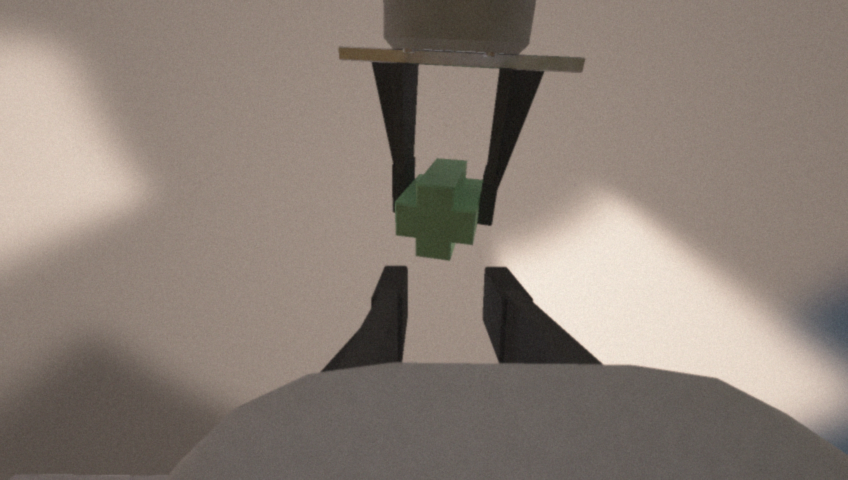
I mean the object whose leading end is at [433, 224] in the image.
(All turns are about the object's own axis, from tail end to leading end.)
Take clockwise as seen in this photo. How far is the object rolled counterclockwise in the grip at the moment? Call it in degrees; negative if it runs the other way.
1
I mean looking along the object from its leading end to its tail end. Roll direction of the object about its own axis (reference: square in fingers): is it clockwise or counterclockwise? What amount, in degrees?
Counterclockwise, 1 degree
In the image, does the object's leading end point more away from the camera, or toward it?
Toward
